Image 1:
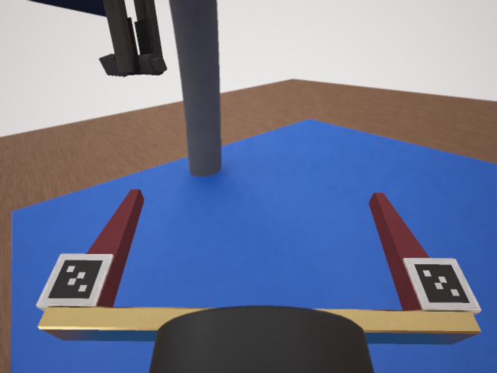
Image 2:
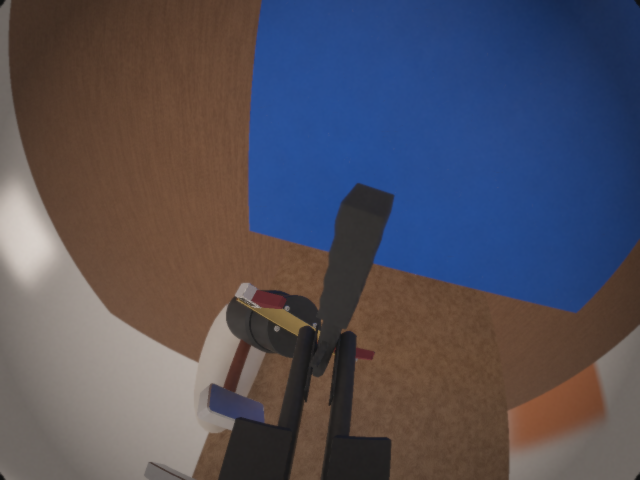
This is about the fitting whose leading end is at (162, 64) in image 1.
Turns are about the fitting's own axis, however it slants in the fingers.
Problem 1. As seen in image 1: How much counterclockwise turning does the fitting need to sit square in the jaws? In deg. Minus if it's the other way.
-16.7
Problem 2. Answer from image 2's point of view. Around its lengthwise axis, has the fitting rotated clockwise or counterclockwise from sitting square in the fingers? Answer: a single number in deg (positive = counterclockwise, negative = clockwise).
-16.7
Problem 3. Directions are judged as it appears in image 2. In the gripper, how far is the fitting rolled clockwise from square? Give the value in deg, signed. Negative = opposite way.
16.7
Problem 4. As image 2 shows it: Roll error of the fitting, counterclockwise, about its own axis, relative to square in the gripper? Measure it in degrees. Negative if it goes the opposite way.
-16.7
